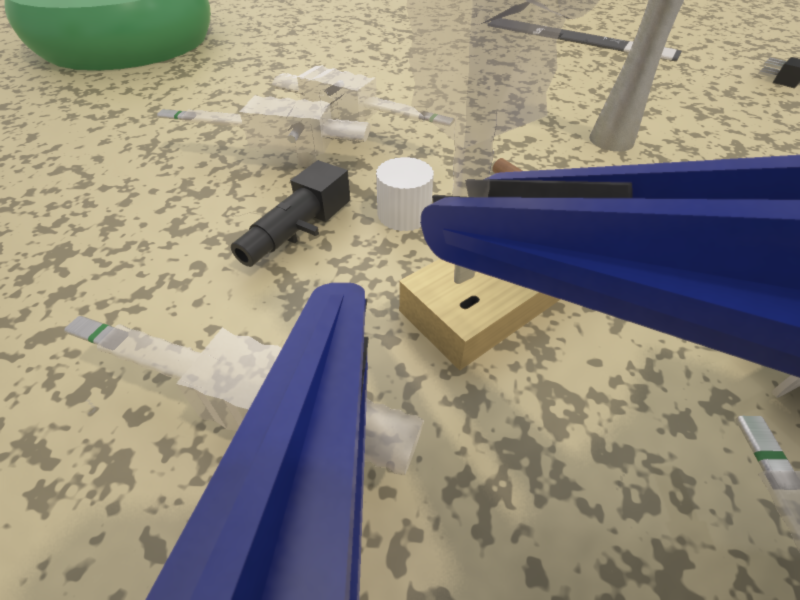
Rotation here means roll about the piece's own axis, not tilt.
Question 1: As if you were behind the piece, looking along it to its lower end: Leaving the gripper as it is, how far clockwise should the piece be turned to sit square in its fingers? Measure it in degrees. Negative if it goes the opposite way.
-9
